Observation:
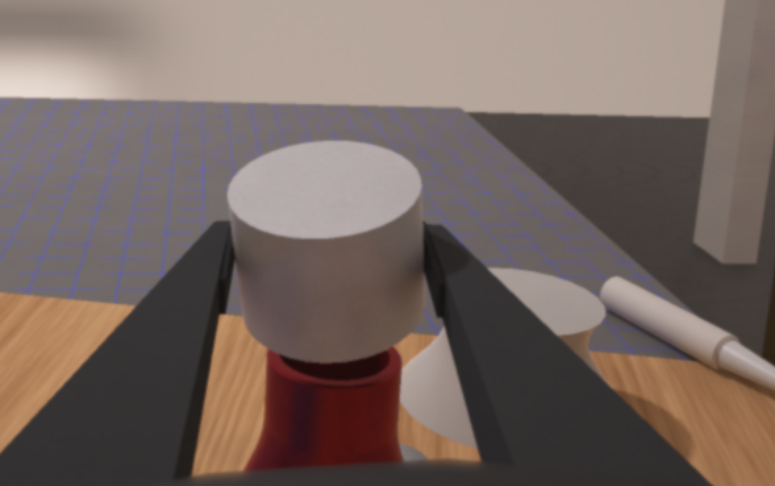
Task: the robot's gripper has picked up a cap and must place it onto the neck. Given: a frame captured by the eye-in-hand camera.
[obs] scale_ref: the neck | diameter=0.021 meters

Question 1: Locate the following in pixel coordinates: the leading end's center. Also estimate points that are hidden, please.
(333, 303)
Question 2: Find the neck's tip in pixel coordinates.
(334, 354)
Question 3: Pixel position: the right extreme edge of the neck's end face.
(399, 358)
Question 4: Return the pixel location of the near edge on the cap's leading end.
(332, 364)
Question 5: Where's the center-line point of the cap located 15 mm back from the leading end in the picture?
(326, 215)
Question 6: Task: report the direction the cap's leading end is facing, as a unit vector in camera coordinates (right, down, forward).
[0.08, 0.91, 0.42]
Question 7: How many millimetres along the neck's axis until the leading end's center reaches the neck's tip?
11 mm
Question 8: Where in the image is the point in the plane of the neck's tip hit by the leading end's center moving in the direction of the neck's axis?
(329, 375)
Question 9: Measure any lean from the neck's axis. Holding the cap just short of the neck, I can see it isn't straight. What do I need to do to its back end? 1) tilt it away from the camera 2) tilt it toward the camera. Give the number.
1
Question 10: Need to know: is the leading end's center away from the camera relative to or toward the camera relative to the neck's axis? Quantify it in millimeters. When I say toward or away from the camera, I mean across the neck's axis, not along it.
toward, 7 mm
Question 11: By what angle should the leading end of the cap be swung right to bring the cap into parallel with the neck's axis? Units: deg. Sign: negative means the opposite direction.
-6.2
